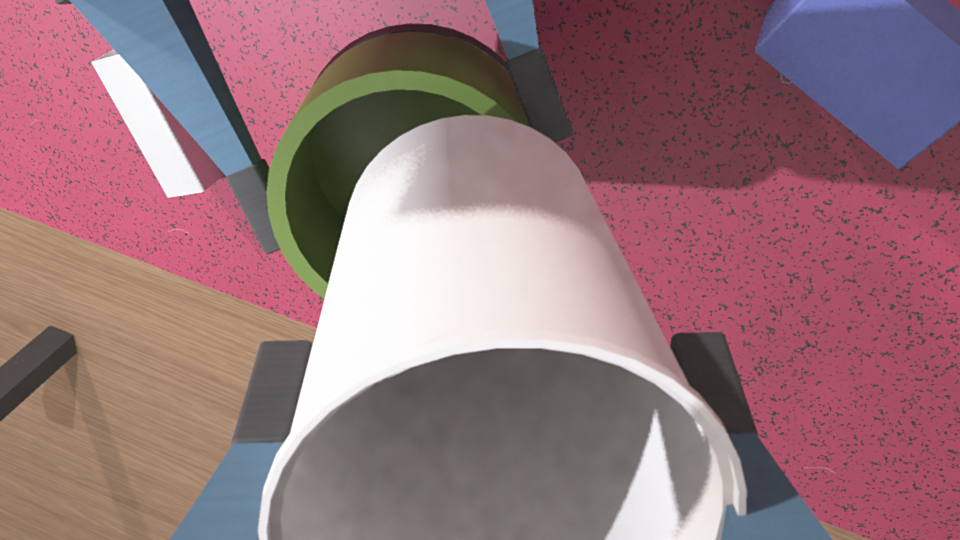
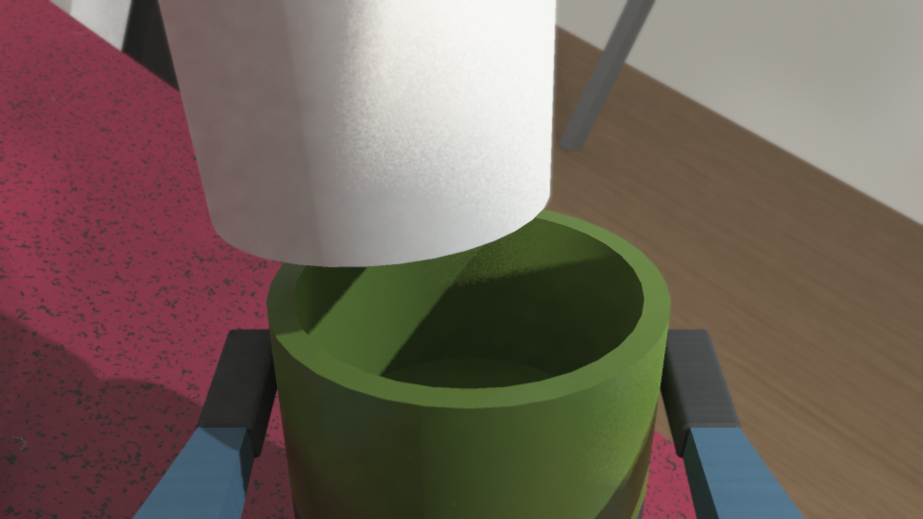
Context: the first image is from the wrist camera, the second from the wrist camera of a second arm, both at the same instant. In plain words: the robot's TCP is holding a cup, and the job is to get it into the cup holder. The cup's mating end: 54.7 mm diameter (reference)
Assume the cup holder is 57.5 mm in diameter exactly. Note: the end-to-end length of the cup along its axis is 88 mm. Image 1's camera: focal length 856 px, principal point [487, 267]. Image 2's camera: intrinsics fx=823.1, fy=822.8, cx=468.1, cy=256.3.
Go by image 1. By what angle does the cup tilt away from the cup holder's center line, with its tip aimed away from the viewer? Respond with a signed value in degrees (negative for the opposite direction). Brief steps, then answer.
If it were straight, the cup would be seen about 26° from end-on
It's seen about 27° from end-on
Its back end leans 27 - 26 = 1° away from the viewer, so its tip points toward the viewer
Answer: -1
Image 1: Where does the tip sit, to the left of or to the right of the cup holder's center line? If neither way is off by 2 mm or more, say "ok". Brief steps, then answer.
Tip at [471, 233], cup holder at [408, 208]
Gap along the axis ≈ 13.9 mm
Pushed straight in, it lands at [472, 207]
Its miss has a component of 63.7 px to the right
Scale that way ≈ 4.27 px/mm
Offset = 63.7 / 4.27 = 14.9 mm
Answer: right
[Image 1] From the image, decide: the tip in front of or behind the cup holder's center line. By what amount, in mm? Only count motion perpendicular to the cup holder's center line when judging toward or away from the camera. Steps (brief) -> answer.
Image 1: tip at [471, 233], cup holder at [408, 208]
Image 2: tip at [383, 193], cup holder at [468, 283]
Let g be the gap along the axis, d the offset away from image 1's camera, and s the offset to the right in image 1
s ≈ 14.9 mm
In image 1 it looks 2.8 mm out along the axis: 0.42 g + 0.9 d - 0.08 s = 2.8
In image 2 it looks 14.8 mm out along the axis: 0.87 g + 0.43 d + 0.24 s = 14.8
Solving: g = 13.9 mm, d = -2.1 mm
Answer: 2.1 mm in front
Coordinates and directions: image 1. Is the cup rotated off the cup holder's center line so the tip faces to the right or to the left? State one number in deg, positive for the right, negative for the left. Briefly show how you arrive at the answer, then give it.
Tip at [471, 233]
50 mm back along its center line: [486, 368]
If it were straight, that would be at [468, 363]
The difference has a component of 18.8 px to the right
At about 5.89 px/mm, that's 18.8 / 5.89 = 3.2 mm
Its back end leans asin(3.2 / 50) = 4° that way, so its tip points to the left
Answer: -4
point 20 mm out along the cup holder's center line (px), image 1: [400, 247]
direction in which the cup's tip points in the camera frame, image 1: [-0.07, -0.49, 0.87]
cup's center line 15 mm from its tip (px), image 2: [374, 103]
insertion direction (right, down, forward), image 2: [0.00, 0.88, 0.47]
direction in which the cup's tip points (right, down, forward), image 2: [0.05, 0.90, 0.43]
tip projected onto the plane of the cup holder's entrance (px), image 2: [386, 267]
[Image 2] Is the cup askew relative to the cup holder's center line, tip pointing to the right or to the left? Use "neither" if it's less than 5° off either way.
neither
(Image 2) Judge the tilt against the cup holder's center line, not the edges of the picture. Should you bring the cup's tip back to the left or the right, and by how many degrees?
The left, 3°
